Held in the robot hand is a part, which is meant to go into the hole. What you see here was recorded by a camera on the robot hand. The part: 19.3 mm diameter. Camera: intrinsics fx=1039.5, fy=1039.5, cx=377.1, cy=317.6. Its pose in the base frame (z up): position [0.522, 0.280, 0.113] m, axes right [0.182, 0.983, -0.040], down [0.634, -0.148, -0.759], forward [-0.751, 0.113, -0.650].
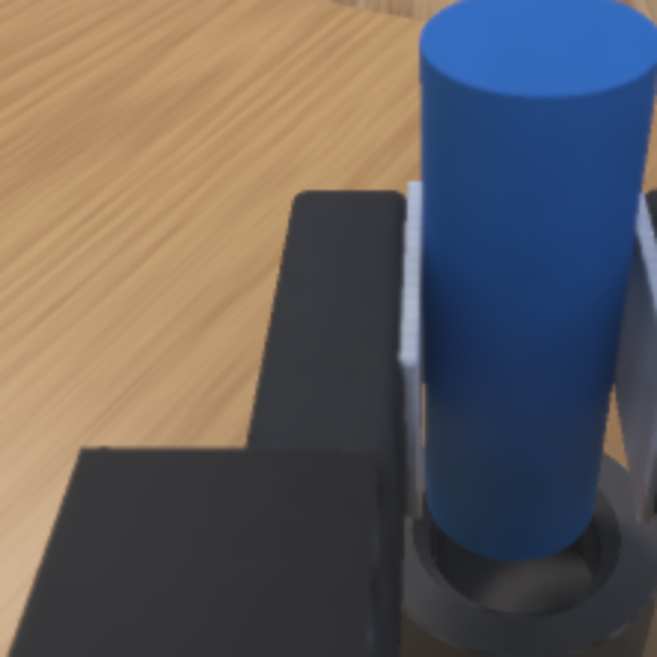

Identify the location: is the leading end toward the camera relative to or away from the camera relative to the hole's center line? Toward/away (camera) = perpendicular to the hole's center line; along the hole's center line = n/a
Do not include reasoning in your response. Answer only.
Away
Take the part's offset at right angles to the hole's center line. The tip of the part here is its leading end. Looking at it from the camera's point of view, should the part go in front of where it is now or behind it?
front
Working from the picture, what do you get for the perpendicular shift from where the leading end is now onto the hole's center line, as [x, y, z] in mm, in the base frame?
[1.2, 0.6, 0.0]
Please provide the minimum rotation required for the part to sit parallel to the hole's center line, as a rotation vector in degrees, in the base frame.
[0, 0, 0]
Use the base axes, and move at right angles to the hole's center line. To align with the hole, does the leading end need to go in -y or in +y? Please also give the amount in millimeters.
+y, 0.6 mm
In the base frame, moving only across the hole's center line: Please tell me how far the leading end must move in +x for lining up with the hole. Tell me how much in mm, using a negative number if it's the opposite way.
1.2
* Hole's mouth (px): [515, 528]
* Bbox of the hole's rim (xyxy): [429, 463, 603, 602]
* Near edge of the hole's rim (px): [510, 601]
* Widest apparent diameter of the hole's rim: 174 px
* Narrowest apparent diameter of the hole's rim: 138 px
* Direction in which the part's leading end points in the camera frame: [0.04, 0.76, 0.65]
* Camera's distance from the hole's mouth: 12.6 cm
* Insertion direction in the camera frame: [0.04, 0.76, 0.65]
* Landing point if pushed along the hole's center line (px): [508, 521]
